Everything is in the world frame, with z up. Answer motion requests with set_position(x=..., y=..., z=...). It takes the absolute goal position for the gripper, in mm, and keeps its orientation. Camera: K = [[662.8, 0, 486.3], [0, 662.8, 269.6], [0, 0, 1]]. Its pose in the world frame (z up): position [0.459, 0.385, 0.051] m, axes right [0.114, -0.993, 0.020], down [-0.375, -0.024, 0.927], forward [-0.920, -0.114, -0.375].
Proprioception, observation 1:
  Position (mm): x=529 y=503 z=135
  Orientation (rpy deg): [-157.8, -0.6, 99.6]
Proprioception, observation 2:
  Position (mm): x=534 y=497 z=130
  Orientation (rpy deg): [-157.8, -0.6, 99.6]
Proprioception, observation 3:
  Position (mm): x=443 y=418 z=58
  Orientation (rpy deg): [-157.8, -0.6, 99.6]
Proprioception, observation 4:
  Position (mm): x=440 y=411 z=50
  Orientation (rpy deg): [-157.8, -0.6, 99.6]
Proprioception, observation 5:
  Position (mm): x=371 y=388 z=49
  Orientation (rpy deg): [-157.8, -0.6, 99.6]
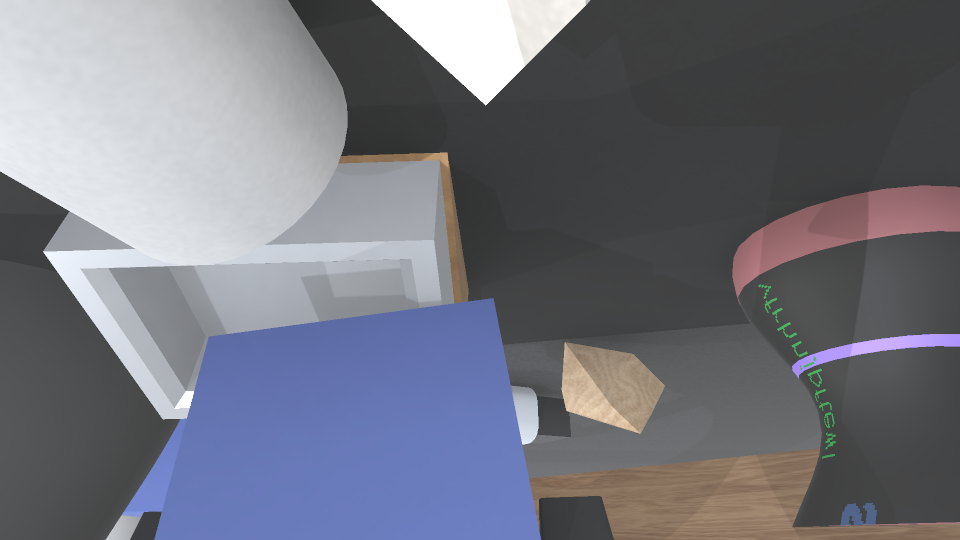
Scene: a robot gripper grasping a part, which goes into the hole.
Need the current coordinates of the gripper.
x=371 y=388 z=49
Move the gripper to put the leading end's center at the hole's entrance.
set_position(x=373, y=402, z=44)
